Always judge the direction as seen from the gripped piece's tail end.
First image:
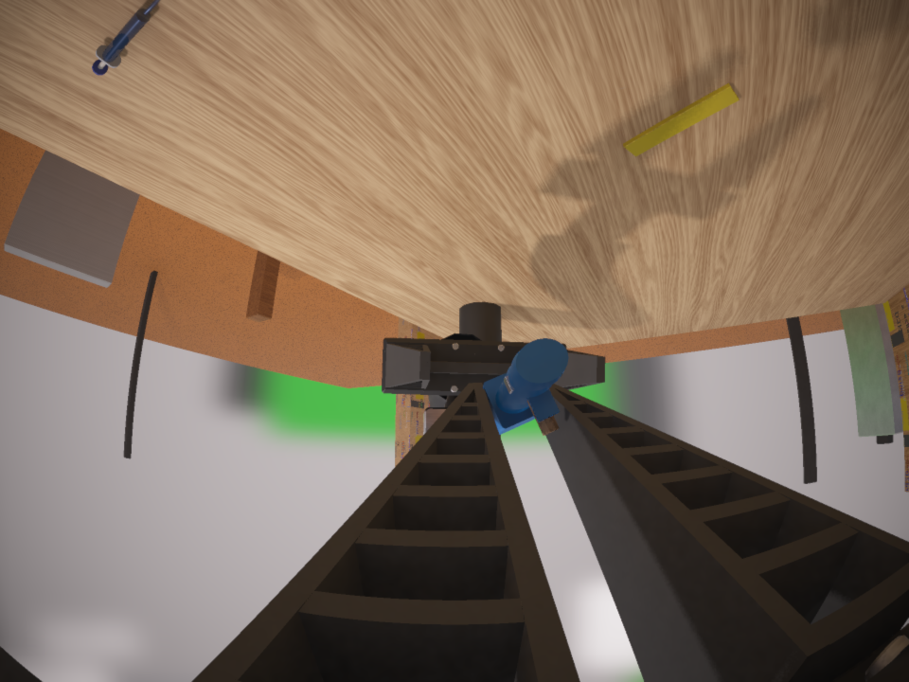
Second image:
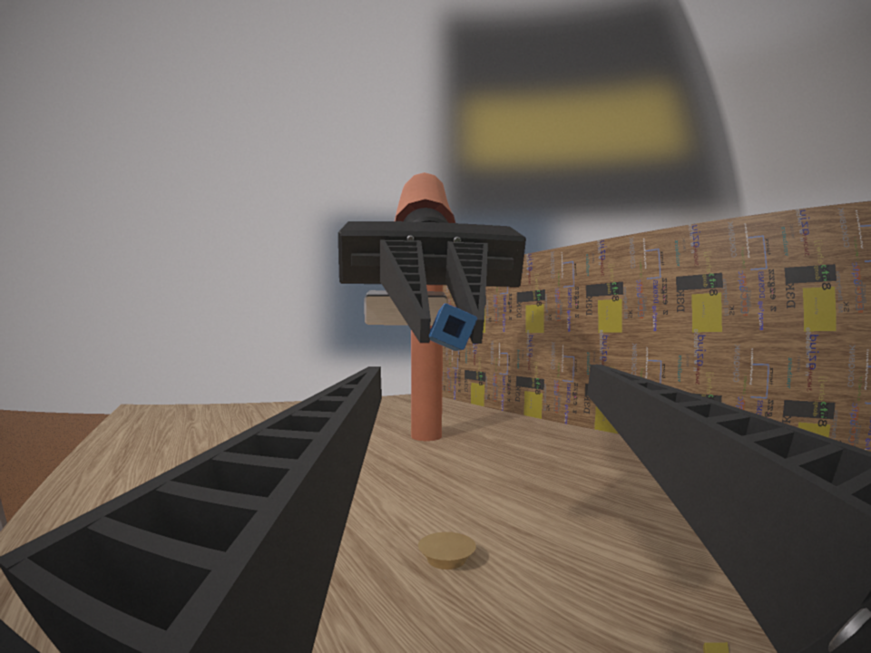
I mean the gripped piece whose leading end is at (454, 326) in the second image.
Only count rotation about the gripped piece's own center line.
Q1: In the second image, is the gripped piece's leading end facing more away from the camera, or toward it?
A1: toward
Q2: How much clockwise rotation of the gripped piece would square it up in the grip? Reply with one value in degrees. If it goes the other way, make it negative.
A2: 23
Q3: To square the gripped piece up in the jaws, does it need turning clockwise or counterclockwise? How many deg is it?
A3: clockwise, 23 degrees
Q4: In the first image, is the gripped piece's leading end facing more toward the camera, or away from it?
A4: away
